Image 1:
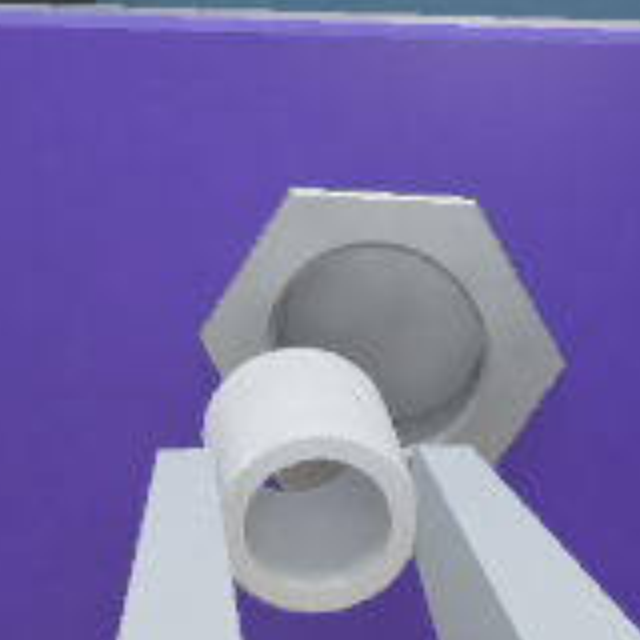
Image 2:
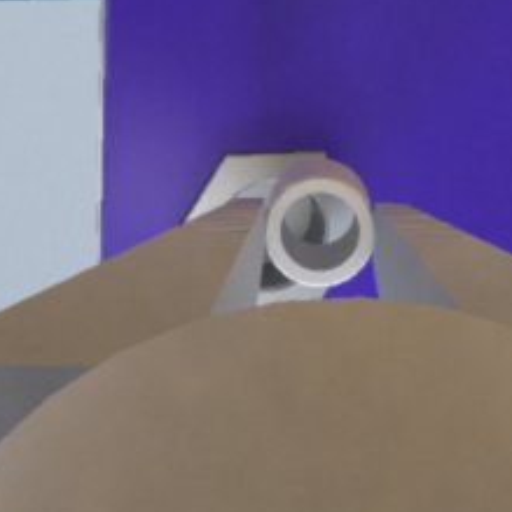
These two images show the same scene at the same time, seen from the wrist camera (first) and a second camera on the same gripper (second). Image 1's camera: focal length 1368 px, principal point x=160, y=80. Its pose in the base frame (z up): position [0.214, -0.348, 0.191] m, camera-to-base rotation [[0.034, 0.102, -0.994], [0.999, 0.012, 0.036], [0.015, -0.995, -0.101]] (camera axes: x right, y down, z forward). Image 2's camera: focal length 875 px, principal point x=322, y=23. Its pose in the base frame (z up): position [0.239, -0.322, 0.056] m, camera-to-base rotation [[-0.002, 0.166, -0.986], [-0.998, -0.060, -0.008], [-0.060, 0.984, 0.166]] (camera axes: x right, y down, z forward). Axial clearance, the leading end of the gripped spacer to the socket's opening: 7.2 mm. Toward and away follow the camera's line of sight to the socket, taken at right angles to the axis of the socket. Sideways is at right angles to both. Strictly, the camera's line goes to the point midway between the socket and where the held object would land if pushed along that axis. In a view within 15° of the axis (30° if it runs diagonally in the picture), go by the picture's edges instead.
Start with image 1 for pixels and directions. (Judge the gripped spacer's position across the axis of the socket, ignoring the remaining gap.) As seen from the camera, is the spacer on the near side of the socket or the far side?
far

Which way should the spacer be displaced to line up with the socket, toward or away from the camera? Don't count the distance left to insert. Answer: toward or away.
toward

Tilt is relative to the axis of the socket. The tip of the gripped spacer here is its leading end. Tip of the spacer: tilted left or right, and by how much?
Left by 17.0°

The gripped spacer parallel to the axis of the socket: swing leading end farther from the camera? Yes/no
yes

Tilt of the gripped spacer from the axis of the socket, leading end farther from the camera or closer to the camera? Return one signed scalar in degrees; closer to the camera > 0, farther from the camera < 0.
4.0

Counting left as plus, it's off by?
5.9 mm

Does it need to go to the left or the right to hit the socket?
right
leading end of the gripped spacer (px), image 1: x=295, y=433
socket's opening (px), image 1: x=375, y=351
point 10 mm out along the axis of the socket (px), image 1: x=368, y=375
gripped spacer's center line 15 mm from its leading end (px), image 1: x=311, y=499
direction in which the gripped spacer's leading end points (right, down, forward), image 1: [-0.02, -0.25, 0.97]
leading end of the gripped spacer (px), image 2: x=318, y=209
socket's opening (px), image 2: x=271, y=236
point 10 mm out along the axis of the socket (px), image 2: x=281, y=254
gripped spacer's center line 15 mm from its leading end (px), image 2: x=319, y=225
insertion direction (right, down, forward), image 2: [-0.27, -0.18, 0.95]
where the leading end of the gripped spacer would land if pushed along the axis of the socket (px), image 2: x=310, y=197
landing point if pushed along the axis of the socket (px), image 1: x=303, y=414
